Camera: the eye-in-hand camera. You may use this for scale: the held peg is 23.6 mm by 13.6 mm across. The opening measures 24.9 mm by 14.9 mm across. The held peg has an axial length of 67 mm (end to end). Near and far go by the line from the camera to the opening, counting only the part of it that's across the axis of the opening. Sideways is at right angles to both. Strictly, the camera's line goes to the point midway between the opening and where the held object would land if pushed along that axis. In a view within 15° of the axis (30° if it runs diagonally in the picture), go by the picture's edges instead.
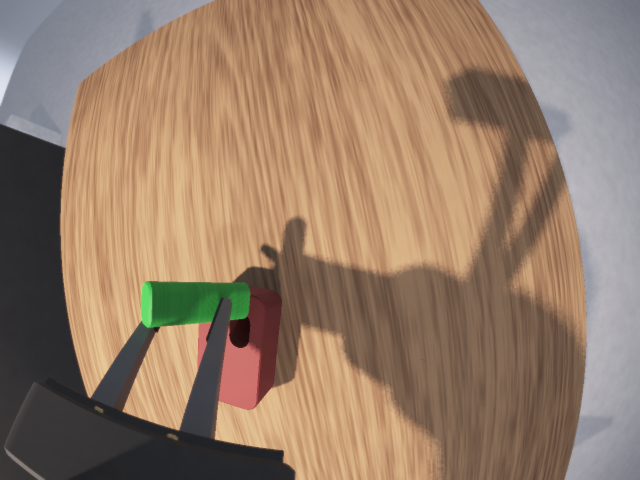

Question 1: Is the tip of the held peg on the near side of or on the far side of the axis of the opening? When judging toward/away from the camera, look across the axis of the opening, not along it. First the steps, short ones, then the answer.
Tip at (243, 300), opening at (239, 330)
Gap along the axis ≈ 2.5 mm
Pushed straight in, it lands at (245, 300)
Its miss has a component of 17.7 px to the near side
Scale that way ≈ 1.33 px/mm
Offset = 17.7 / 1.33 = 13.3 mm
So: Near side
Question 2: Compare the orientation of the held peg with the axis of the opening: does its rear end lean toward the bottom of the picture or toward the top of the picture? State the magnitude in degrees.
12° up
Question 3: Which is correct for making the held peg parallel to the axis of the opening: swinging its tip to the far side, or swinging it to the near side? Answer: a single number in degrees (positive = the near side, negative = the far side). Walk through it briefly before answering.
Tip at (243, 300)
50 mm back along its center line: (174, 303)
If it were straight, that would be at (201, 313)
The difference has a component of 26.6 px to the far side
At about 1.52 px/mm, that's 26.6 / 1.52 = 17.5 mm
Its rear end leans asin(17.5 / 50) = 20° that way, so its tip points to the near side
So: -20
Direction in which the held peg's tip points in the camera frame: [0.56, 0.10, 0.82]
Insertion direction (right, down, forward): [0.17, 0.07, 0.98]
